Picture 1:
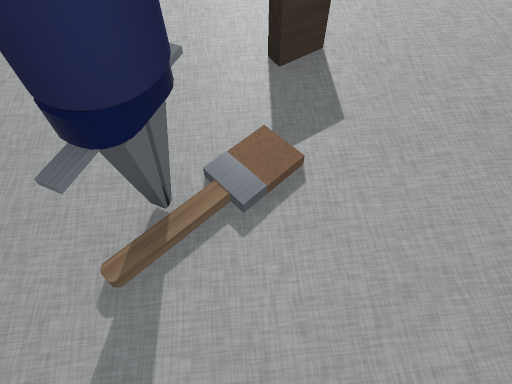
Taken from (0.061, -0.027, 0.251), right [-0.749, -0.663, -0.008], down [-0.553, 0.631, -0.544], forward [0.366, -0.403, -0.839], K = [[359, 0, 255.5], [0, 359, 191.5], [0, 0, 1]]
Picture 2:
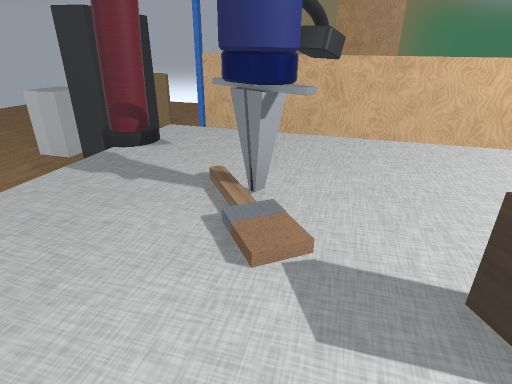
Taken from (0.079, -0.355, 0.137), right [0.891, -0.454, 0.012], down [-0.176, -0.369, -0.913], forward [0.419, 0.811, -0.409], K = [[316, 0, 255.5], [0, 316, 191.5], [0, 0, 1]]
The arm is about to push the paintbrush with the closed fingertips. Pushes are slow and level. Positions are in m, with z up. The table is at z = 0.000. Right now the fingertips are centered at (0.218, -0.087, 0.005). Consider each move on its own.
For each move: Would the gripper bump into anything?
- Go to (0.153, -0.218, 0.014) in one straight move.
Yes
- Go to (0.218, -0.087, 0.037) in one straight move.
No
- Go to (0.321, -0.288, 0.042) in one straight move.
No
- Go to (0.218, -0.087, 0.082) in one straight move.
No
